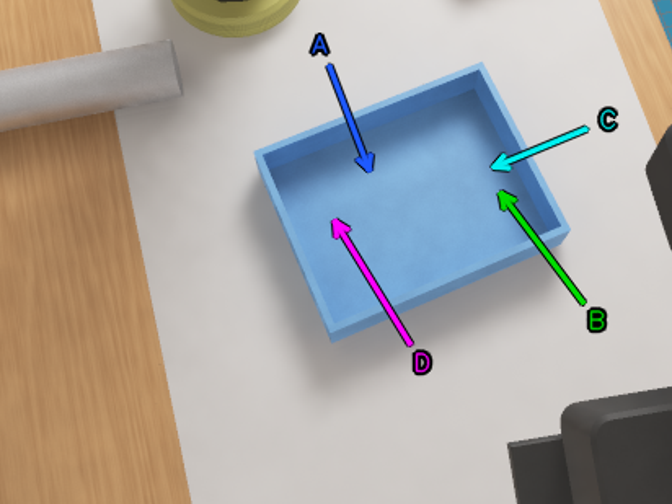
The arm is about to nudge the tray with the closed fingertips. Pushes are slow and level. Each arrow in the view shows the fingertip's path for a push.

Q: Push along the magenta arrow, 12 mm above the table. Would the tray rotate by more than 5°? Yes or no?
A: Yes
